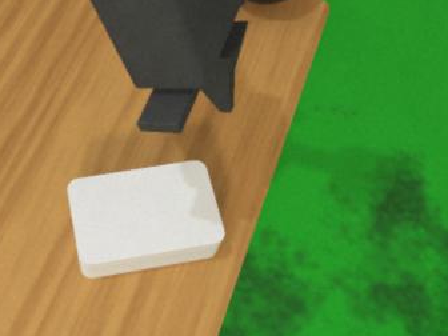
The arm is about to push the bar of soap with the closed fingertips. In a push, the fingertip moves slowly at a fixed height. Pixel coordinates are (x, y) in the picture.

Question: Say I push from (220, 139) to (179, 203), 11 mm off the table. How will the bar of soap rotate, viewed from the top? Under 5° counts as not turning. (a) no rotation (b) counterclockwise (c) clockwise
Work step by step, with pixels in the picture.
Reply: In the picture, it goes mostly down.
The center of mass is at (143, 218).
The push's line passes right of the center of mass.
Pushing down, right of the center of mass, turns it clockwise.
Answer: c
